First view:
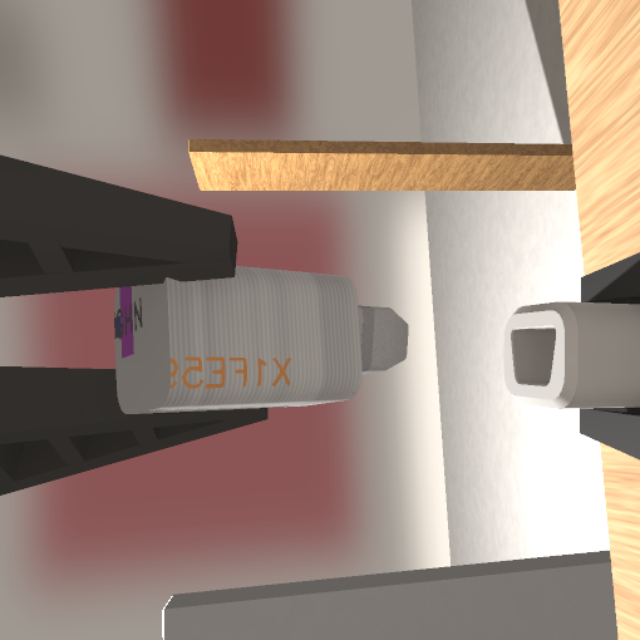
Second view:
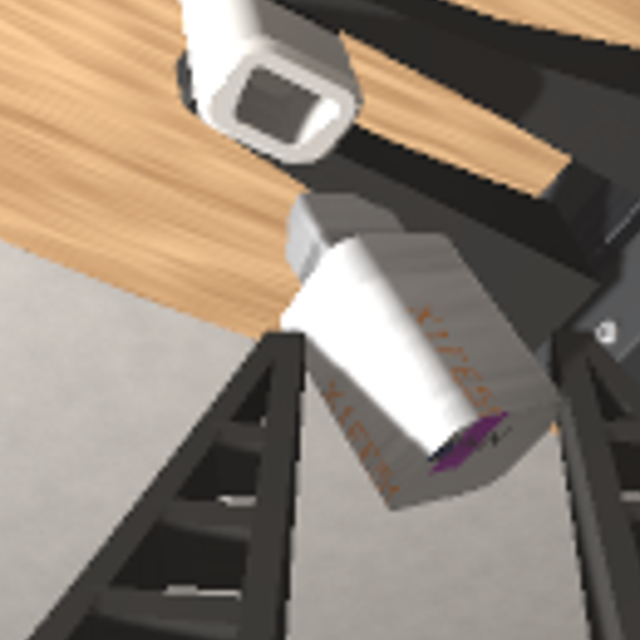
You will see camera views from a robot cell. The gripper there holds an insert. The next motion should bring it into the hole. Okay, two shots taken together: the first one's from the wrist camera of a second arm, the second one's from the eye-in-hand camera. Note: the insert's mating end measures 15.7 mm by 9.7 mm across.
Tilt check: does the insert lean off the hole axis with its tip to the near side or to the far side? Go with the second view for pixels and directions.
Near side
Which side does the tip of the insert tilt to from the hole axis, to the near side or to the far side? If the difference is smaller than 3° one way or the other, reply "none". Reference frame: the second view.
Near side
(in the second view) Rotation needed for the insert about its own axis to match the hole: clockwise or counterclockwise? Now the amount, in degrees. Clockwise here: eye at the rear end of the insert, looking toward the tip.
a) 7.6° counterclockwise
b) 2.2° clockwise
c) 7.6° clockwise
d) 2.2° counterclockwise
c
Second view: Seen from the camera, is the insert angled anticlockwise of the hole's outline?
Yes
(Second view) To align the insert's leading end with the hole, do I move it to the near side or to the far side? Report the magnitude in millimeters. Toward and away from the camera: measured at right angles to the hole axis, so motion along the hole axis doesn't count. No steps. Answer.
Far side, 1.4 mm
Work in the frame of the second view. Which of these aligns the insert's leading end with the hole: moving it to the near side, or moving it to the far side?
Far side
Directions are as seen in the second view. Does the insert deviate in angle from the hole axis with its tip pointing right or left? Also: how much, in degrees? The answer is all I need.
Left, 13.5°
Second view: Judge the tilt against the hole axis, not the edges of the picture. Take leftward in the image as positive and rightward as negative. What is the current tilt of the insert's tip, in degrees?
13.5°
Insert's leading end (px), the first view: [391, 344]
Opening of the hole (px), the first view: [531, 356]
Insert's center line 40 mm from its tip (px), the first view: [152, 340]
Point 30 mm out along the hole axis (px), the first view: [371, 354]
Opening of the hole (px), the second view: [282, 109]
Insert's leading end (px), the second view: [317, 208]
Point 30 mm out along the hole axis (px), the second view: [317, 235]
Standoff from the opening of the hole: 26.4 mm
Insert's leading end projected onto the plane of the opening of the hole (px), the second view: [286, 100]
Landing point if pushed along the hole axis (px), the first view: [531, 346]
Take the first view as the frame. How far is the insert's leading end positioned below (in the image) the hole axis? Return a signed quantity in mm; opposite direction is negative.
-1.7
